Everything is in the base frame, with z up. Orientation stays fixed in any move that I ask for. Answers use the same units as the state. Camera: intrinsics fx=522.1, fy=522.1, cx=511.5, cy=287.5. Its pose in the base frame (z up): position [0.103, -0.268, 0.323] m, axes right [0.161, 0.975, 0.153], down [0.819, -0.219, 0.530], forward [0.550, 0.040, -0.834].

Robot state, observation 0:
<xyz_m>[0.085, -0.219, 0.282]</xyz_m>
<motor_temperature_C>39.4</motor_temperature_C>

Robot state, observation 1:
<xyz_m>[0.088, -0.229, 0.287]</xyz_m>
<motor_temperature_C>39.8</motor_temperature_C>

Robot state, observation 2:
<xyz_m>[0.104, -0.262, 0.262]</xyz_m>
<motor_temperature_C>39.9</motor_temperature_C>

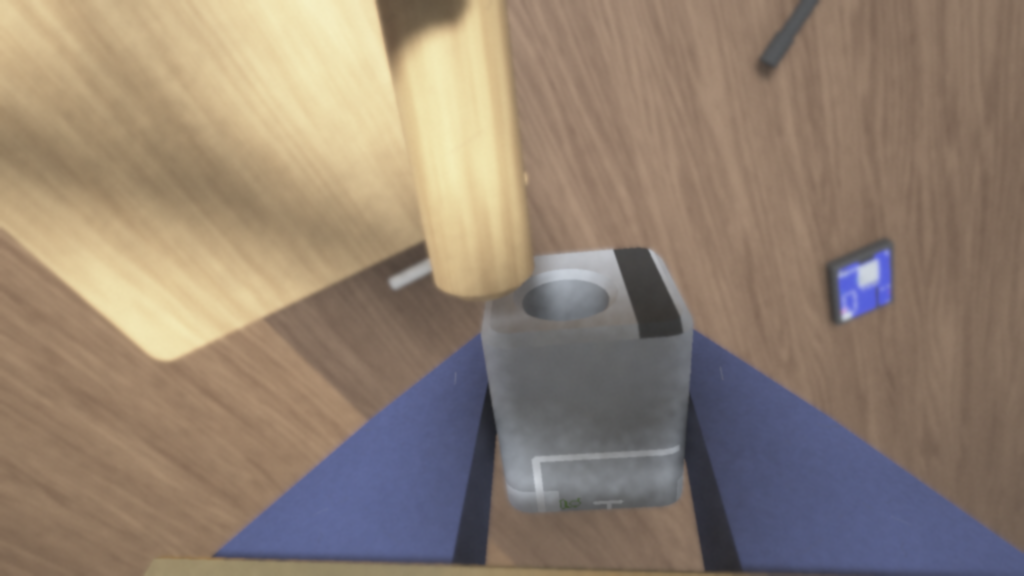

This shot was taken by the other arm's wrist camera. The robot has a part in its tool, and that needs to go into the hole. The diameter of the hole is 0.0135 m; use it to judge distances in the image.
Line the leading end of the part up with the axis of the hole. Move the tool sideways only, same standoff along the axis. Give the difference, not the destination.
[0.001, 0.012, -0.008]
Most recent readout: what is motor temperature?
39.9 C
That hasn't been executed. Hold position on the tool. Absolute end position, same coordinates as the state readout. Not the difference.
[0.104, -0.262, 0.262]
